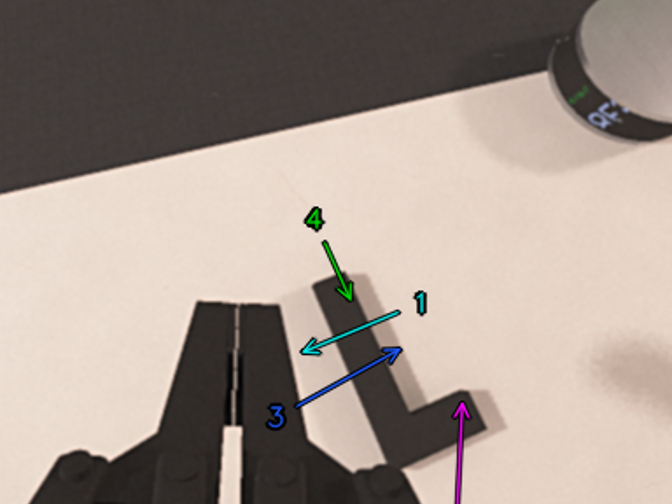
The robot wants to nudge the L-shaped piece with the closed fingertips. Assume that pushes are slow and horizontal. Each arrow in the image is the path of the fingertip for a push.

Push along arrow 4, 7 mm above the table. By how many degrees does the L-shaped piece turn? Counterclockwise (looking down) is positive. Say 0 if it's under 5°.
0
